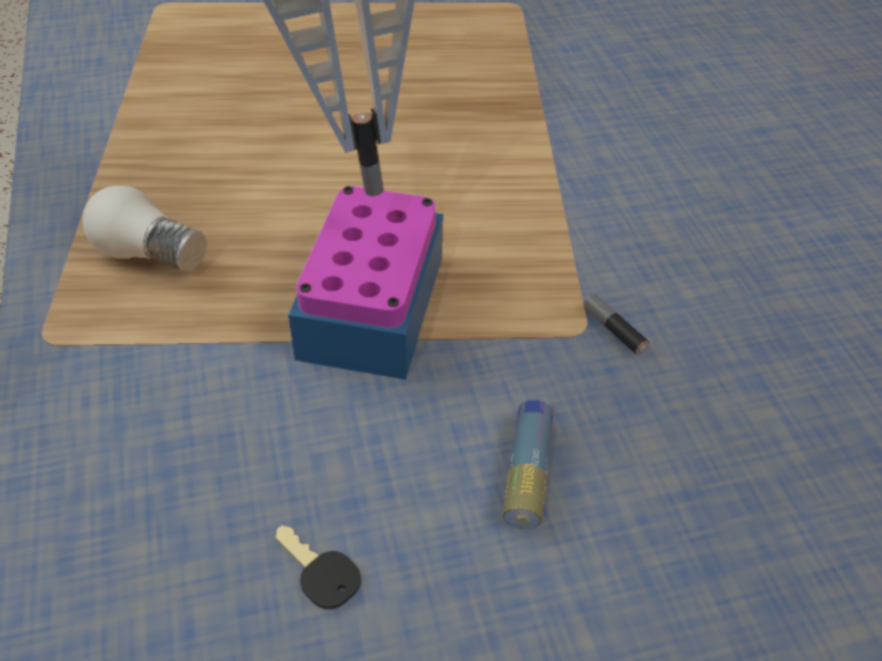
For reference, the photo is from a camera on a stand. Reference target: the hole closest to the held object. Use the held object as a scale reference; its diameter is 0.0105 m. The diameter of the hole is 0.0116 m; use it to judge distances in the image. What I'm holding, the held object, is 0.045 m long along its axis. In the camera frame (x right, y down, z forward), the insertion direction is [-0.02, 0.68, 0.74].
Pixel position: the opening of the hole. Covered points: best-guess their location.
(388,239)
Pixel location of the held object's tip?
(374,191)
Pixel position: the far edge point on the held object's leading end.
(374,185)
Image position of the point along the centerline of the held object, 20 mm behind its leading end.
(368,158)
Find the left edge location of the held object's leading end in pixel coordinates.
(364,192)
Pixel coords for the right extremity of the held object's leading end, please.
(383,190)
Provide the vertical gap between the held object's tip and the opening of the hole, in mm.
32.2
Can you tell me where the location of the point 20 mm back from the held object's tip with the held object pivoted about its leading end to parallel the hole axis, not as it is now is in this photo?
(373,159)
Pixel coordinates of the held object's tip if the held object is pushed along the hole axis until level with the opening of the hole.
(376,237)
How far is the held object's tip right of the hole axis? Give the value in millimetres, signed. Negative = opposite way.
-6.5
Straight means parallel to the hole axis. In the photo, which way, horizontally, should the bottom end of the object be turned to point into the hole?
Left
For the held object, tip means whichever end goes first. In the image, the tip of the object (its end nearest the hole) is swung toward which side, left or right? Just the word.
right
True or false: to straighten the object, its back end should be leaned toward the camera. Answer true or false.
true
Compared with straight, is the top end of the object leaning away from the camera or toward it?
Away
